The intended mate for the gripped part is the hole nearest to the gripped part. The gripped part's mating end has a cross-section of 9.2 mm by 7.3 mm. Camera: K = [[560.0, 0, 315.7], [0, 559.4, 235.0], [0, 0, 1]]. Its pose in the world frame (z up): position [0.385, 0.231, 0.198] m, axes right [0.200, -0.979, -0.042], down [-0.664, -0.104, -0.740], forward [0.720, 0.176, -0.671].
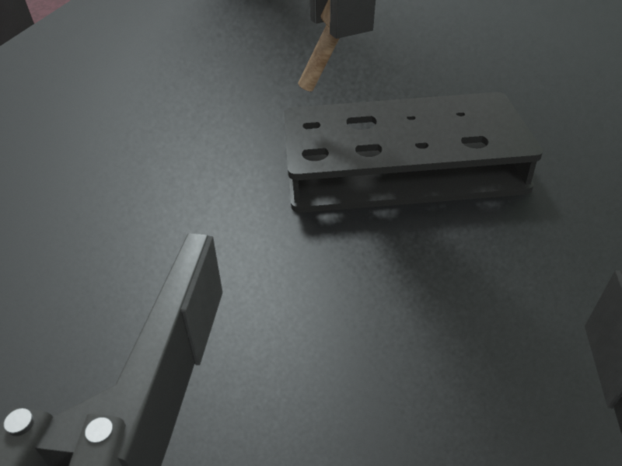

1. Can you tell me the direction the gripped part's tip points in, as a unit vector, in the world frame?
[-0.13, 0.45, -0.88]

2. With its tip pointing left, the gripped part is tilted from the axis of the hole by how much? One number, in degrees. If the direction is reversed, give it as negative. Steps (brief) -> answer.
Tip at (305, 86)
30 mm back along its center line: (329, 38)
If it were straight, that would be at (302, 33)
The difference has a component of 27.1 px right
At about 1.92 px/mm, that's 27.1 / 1.92 = 14.1 mm
Its top leans asin(14.1 / 30) = 28° that way, so its tip points left
Answer: 28

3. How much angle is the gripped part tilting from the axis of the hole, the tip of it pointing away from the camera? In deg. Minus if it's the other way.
-1

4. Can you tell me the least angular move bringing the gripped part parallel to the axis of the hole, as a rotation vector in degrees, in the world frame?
[-27, -8, 0]

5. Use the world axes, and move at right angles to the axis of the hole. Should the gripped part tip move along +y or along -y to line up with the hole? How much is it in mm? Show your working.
Move right ≈ 2.2 mm, along [0.24, -0.97, 0.00]
Move farther from the camera ≈ -0.1 mm, along [0.97, 0.24, 0.00]
y: 2.2 × -0.97 + -0.1 × 0.24 = -2.2 mm
Answer: 2.2 mm -y

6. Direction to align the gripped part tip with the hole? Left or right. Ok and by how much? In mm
2.2 mm right

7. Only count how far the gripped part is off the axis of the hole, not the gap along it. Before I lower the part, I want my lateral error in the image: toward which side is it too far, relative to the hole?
The left.

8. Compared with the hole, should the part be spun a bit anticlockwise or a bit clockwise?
clockwise

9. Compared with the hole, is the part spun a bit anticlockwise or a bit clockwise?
anticlockwise

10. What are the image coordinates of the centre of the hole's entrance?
(311, 125)

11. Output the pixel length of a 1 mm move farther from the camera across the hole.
0.9

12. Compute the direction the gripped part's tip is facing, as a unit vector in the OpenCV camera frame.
[-0.43, 0.69, 0.58]

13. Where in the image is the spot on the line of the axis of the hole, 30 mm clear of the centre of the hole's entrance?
(309, 77)

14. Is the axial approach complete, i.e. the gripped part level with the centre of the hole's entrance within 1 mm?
No

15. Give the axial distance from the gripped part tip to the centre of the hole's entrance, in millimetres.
24.7

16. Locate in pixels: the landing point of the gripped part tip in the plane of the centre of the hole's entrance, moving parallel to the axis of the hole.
(307, 125)

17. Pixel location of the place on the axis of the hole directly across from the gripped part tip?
(309, 86)

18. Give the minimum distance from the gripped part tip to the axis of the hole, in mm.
2.2
